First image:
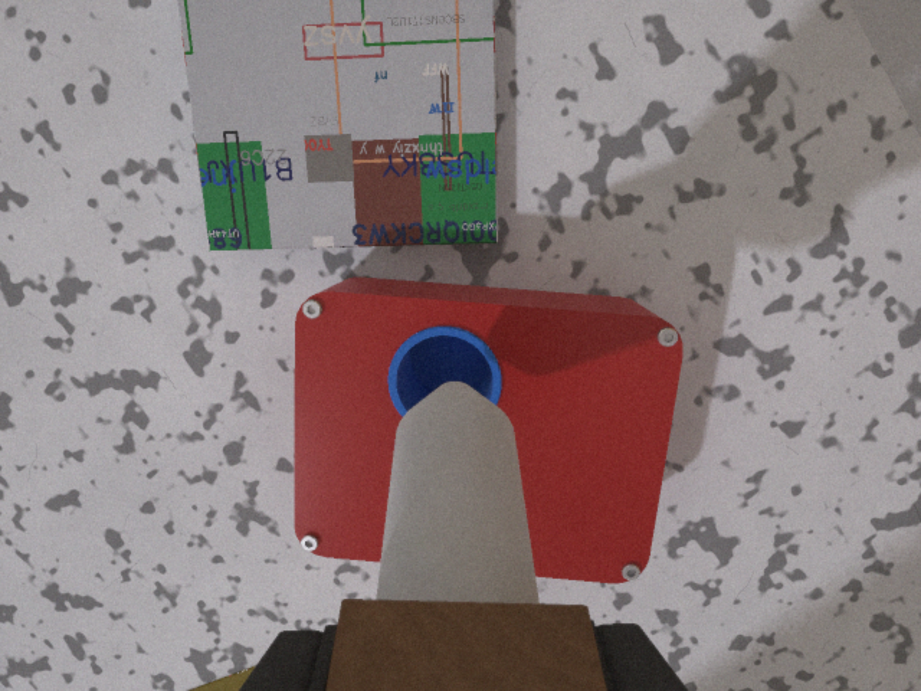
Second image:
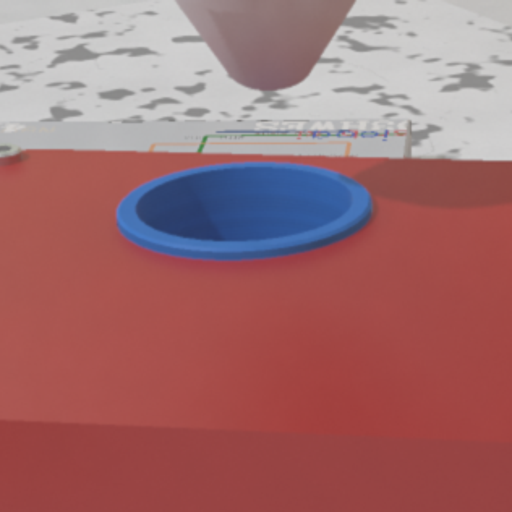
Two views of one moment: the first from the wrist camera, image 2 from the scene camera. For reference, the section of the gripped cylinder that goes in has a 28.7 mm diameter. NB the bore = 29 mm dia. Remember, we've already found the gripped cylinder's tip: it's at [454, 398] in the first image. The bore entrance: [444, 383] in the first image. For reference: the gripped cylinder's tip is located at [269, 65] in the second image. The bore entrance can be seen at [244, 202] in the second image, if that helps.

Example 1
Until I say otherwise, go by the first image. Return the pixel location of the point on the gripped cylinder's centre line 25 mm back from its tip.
[455, 464]

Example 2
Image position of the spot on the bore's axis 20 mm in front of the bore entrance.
[438, 405]

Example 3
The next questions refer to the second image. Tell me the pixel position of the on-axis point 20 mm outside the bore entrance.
[235, 55]

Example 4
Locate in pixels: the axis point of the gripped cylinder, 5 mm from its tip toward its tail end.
[268, 33]

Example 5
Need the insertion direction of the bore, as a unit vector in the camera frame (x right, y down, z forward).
[0.02, 0.90, 0.43]

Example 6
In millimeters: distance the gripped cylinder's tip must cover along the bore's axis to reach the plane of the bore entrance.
18.3 mm

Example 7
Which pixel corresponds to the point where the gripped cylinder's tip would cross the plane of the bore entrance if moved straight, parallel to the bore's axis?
[276, 198]

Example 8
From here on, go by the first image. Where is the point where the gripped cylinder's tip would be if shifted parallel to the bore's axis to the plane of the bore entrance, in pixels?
[458, 378]

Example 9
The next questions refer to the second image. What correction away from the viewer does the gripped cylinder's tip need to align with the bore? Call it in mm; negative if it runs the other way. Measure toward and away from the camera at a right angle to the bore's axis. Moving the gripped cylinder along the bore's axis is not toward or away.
-0.7

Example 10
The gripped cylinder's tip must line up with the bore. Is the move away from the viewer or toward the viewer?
Toward

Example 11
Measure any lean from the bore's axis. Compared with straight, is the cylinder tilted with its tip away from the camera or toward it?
It's tilted with its tip away from the camera.

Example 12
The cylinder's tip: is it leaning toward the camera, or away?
away

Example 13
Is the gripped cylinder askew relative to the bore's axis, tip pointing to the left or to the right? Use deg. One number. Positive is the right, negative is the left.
-1

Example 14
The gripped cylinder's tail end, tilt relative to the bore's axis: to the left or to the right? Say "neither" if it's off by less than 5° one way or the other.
neither

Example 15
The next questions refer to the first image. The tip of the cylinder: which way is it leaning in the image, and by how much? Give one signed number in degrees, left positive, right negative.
7°
